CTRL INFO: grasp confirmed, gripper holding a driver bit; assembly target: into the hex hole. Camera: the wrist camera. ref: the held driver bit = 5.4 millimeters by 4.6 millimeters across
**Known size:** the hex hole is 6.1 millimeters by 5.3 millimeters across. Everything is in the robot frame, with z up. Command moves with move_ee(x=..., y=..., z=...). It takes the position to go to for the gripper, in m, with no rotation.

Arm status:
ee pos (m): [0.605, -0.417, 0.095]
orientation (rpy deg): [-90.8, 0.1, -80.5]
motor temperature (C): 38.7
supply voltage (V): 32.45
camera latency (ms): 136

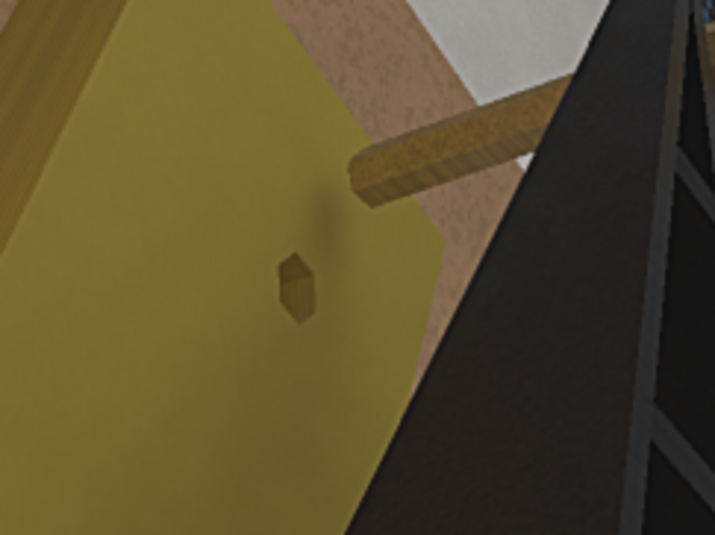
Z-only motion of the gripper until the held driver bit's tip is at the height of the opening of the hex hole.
move_ee(x=0.605, y=-0.417, z=0.091)

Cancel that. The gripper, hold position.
move_ee(x=0.605, y=-0.417, z=0.095)
